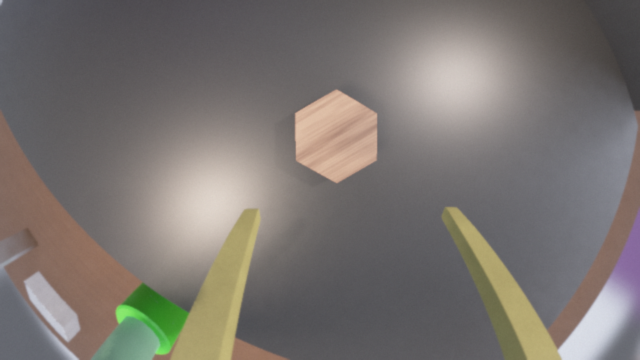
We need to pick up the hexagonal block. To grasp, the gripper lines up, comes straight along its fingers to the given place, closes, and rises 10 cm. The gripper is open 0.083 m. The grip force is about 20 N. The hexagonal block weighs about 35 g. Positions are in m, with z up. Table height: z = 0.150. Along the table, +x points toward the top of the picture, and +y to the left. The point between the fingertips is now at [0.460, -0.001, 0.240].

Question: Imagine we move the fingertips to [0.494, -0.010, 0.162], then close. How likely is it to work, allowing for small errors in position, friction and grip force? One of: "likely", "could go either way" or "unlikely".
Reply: could go either way

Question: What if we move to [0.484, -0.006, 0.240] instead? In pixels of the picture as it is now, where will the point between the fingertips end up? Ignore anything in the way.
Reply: [372, 156]

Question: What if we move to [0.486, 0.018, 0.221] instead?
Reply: [312, 148]

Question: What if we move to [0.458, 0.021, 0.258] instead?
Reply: [303, 236]

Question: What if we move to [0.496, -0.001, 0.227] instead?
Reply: [354, 128]

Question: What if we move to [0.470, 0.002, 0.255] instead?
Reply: [357, 203]

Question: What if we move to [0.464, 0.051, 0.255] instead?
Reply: [224, 217]

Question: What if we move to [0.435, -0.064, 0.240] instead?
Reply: [468, 252]

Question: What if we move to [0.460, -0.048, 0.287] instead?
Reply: [520, 256]
